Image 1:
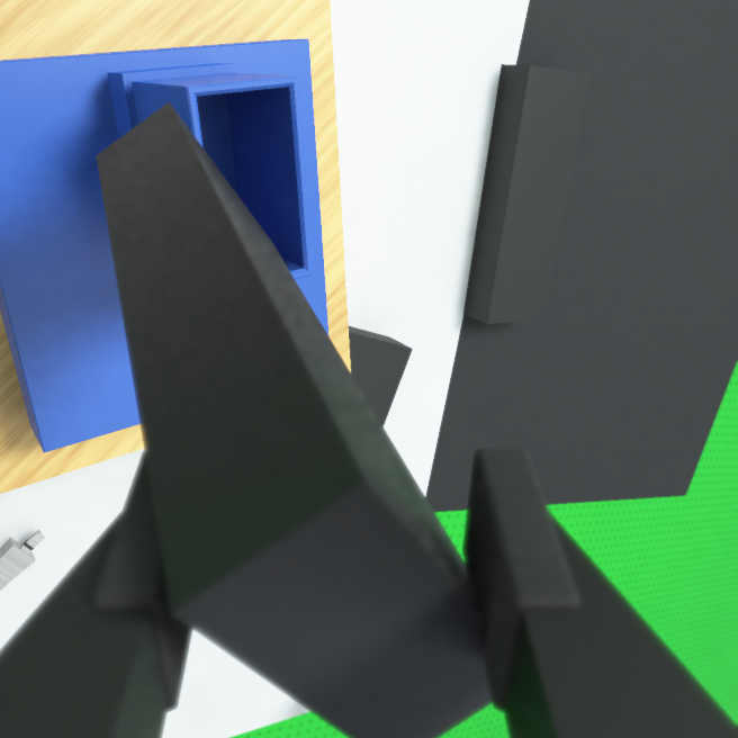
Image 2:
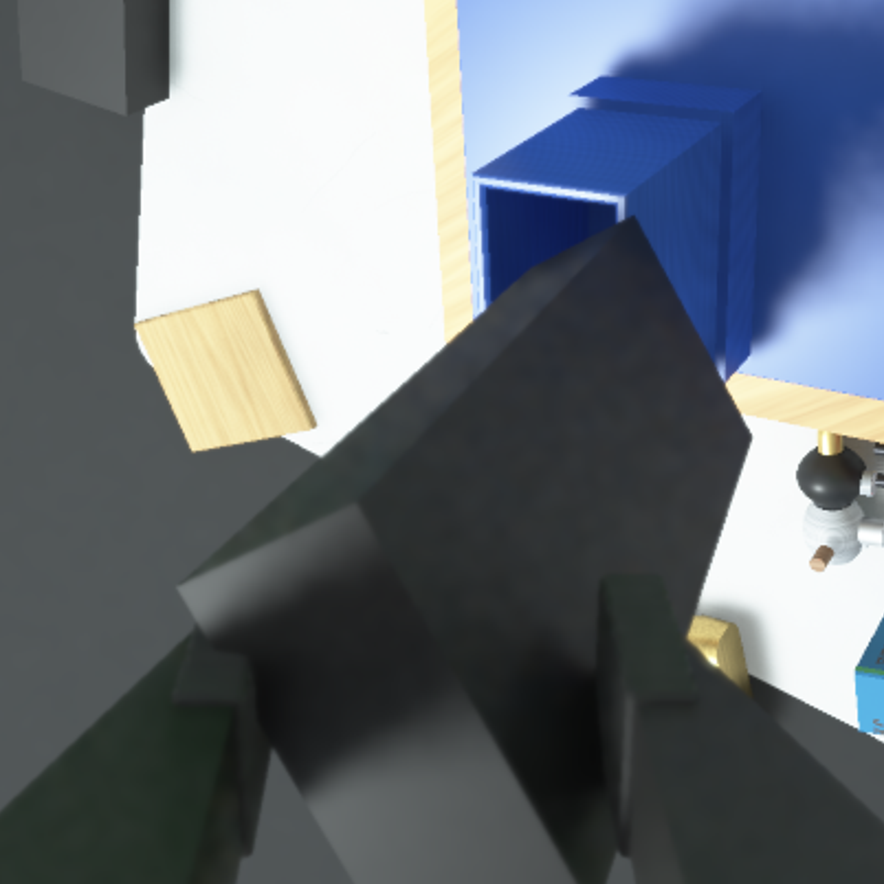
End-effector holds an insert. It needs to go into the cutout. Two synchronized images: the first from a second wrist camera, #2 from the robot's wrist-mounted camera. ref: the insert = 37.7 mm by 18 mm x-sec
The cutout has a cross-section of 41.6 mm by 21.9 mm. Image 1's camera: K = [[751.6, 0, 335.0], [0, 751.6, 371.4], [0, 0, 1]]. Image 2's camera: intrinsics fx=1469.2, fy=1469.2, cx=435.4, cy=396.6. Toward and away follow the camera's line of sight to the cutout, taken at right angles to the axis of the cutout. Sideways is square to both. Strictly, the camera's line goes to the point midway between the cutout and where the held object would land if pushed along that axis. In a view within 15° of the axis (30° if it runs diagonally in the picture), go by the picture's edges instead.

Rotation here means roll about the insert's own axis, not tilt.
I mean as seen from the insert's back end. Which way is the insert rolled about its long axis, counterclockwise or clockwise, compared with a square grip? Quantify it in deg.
counterclockwise, 30.7°
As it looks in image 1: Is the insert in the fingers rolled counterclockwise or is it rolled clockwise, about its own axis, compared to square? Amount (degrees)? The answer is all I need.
counterclockwise, 30.7°
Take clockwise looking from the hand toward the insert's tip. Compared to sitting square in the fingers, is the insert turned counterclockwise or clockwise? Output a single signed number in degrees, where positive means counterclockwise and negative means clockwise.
30.7
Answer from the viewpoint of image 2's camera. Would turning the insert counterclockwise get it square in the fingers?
no
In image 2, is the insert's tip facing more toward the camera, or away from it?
away
